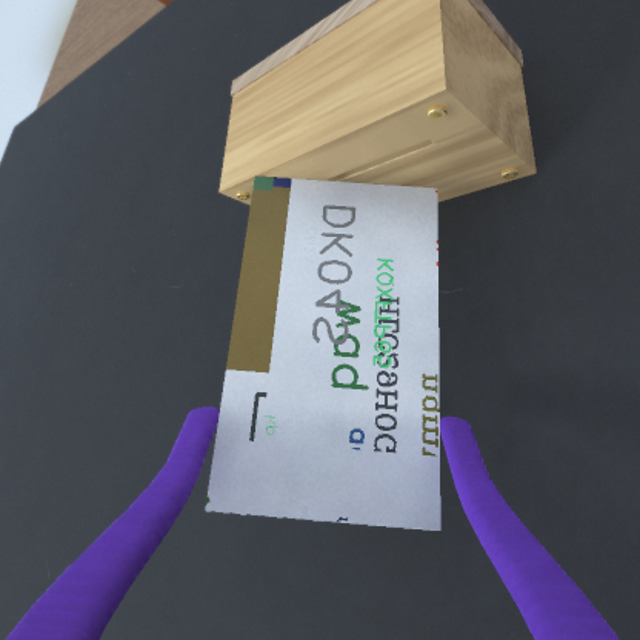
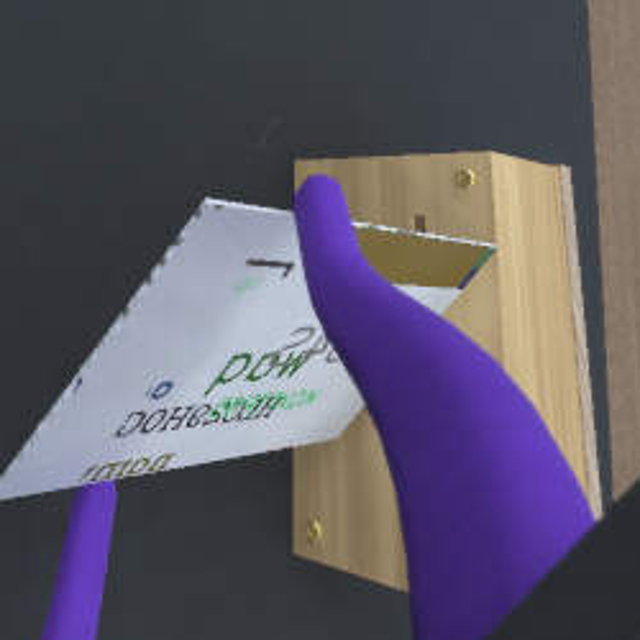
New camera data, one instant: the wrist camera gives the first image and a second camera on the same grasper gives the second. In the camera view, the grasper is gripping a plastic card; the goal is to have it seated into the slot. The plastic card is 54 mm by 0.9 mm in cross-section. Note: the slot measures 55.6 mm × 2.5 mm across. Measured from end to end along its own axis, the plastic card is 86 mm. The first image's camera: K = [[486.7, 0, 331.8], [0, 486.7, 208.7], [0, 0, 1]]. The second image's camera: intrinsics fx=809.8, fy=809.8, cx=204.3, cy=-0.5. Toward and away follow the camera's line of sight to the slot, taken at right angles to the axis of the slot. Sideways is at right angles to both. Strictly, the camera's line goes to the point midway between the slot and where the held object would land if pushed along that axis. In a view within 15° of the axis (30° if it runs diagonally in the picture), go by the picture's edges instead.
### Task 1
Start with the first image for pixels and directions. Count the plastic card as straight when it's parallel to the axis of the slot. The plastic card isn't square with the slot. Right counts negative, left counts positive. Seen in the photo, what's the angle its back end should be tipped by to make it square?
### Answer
-2°
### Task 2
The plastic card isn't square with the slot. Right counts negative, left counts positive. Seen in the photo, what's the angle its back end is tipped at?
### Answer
2°
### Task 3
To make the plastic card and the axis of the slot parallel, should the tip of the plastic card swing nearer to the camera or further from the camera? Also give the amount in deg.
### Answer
1° further
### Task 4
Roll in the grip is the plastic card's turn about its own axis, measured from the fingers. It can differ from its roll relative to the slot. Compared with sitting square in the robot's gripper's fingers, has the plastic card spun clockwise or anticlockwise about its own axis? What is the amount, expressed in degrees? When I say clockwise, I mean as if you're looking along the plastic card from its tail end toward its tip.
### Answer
0°
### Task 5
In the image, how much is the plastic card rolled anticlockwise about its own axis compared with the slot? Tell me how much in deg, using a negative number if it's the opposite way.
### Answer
-43
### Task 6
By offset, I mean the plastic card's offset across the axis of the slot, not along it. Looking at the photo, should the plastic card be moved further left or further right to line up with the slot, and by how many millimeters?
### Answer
Further right, 1 mm
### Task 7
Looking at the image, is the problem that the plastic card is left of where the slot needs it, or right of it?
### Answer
It's left of it.
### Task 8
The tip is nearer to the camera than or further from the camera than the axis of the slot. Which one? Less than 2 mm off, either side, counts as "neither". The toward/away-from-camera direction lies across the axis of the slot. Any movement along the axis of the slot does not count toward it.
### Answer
Further
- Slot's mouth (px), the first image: [349, 174]
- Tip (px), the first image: [345, 182]
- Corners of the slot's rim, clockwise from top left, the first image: [281, 197], [429, 140], [434, 144], [287, 200]
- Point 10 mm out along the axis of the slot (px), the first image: [348, 205]
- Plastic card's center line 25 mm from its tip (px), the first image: [340, 263]
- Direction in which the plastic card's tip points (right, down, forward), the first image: [0.07, -0.92, 0.38]
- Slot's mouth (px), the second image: [423, 359]
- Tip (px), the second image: [413, 344]
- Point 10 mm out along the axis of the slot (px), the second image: [399, 363]
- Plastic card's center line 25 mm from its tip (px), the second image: [346, 347]
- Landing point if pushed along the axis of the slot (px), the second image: [415, 344]
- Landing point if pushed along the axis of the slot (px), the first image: [345, 179]
